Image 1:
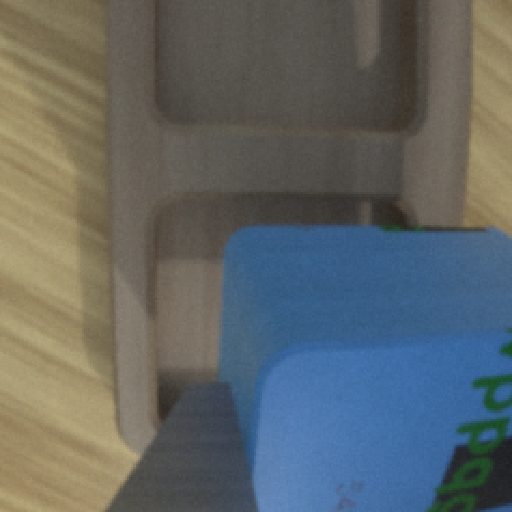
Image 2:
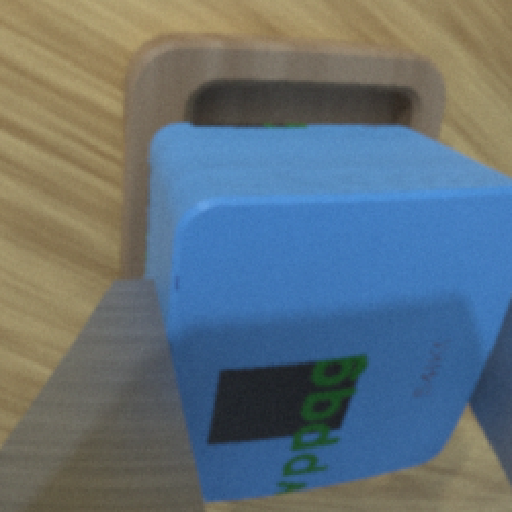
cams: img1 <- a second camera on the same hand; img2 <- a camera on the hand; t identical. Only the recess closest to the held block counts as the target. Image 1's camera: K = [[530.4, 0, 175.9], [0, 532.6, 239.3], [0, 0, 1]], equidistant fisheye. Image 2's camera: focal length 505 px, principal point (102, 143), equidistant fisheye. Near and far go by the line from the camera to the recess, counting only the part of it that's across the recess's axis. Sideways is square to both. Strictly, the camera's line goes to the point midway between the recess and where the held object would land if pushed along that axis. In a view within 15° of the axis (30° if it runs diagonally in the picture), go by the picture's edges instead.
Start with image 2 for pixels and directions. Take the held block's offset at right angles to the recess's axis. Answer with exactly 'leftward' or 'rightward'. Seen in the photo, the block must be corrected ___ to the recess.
rightward
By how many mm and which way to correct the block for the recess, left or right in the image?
10.3 mm right
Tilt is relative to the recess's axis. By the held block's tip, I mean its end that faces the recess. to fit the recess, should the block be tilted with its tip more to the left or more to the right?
right
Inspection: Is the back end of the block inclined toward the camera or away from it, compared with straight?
The back end is inclined 5° toward the camera.
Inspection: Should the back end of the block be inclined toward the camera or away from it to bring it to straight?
The back end should be inclined 5° away from the camera.
